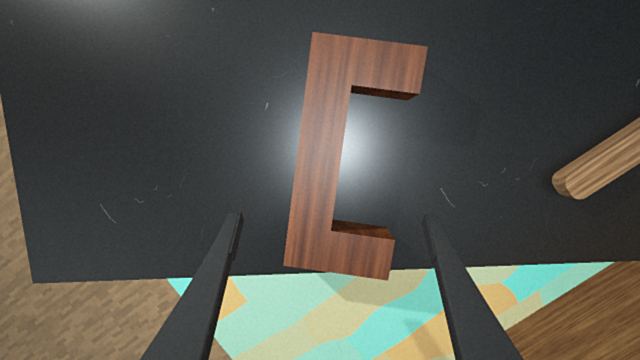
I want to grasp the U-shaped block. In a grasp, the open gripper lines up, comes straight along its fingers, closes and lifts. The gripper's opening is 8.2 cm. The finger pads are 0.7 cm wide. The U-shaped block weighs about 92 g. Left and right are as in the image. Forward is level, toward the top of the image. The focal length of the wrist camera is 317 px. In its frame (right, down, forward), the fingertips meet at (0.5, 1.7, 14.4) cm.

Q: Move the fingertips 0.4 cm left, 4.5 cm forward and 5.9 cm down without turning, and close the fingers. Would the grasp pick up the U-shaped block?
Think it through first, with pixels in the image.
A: Open fingertips: (260, 123) and (391, 123)
Their height above the table: 1.0 cm
Way in: clear.
The fingers overlap it by 2.8 cm from their tips.
Width at the pads: 2.7 cm
Once gripped, the pads press on it about 5° from head-on.
Weight: about 92 g
Center of mass: (338, 158)
The pads can hold that.
Answer: Yes.

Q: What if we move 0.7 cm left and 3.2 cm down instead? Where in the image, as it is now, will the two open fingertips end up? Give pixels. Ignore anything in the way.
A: (247, 202) and (394, 203)

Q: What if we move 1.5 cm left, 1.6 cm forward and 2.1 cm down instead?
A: (225, 176) and (383, 177)
